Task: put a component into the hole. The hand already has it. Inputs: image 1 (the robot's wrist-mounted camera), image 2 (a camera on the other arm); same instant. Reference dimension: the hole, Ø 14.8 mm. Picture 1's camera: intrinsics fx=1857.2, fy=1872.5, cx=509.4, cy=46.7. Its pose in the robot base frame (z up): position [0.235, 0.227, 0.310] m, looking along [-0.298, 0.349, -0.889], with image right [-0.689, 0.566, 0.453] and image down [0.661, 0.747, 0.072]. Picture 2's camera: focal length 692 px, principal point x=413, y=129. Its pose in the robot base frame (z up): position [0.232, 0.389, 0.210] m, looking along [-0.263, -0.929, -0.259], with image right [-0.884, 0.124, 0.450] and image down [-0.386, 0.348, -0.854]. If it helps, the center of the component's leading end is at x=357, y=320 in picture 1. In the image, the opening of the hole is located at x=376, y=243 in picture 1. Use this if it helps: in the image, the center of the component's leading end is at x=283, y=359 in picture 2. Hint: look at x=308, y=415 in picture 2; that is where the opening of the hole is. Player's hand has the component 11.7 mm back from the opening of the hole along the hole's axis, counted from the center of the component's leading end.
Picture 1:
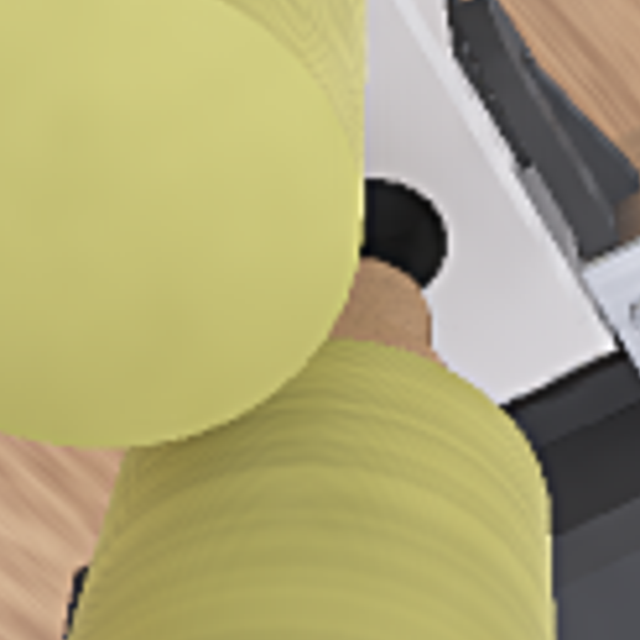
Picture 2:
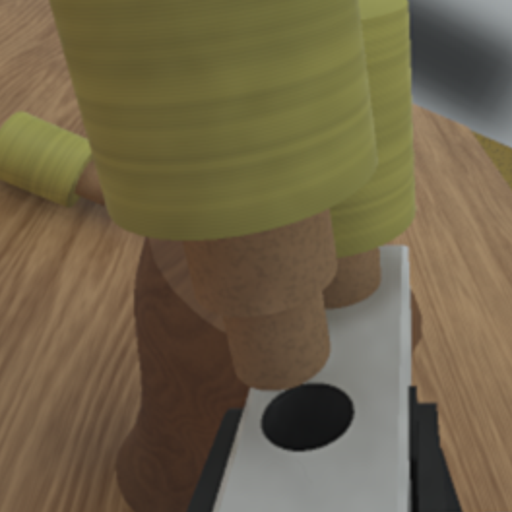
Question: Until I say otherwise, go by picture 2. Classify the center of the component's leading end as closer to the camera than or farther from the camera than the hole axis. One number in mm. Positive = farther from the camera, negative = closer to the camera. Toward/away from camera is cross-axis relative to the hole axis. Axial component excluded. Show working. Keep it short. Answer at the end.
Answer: Picture 2: tip at x=283, y=359, hole at x=308, y=415
Picture 1: tip at x=357, y=320, hole at x=376, y=243
Let g be the gap along the axis, d the offset away from picture 2's camera, and s the offset to the right in picture 2
s ≈ -2.7 mm
In picture 2 it looks 8.4 mm out along the axis: 0.74 g + 0.67 d + 0.01 s = 8.4
In picture 1 it looks 7.3 mm out along the axis: 0.48 g - 0.65 d - 0.6 s = 7.3
Solving: g = 11.6 mm, d = -0.2 mm
Final answer: -0.2

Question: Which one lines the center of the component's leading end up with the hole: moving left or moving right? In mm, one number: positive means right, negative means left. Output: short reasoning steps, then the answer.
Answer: Tip at x=283, y=359, hole at x=308, y=415
Gap along the axis ≈ 11.7 mm
Pushed straight in, it lands at x=291, y=419
Its miss has a component of 17.3 px left
Scale that way ≈ 6.48 px/mm
Offset = 17.3 / 6.48 = 2.7 mm
Final answer: 2.7

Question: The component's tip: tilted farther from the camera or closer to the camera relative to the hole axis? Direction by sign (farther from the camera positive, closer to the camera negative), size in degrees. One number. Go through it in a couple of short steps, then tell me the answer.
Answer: Tip at x=283, y=359
50 mm back along its center line: x=220, y=36
If it were straight, that would be at x=244, y=35
The difference has a component of 1.6 px farther from the camera
At about 1.69 px/mm, that's 1.6 / 1.69 = 0.9 mm
Its rear end leans asin(0.9 / 50) = 1° that way, so its tip points closer to the camera
Final answer: -1

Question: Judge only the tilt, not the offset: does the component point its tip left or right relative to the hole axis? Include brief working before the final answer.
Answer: Tip at x=283, y=359
50 mm back along its center line: x=220, y=36
If it were straight, that would be at x=244, y=35
The difference has a component of 24.5 px left
At about 8.15 px/mm, that's 24.5 / 8.15 = 3.0 mm
Its rear end leans asin(3.0 / 50) = 3° that way, so its tip points right
Final answer: right

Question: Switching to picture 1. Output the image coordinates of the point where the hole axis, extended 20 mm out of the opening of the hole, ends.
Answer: x=376, y=347

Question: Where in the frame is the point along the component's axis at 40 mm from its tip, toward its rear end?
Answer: x=322, y=600

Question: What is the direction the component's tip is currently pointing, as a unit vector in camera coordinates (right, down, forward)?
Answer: [-0.01, -0.41, 0.91]

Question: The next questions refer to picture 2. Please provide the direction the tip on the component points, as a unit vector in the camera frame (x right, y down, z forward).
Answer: [0.10, 0.93, 0.35]

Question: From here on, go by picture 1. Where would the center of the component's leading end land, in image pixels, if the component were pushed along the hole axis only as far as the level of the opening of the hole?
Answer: x=359, y=261

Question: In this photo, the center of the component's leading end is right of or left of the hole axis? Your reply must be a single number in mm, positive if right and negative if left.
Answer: -1.8

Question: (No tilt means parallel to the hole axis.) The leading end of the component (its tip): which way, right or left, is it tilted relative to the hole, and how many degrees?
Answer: Right, 3°
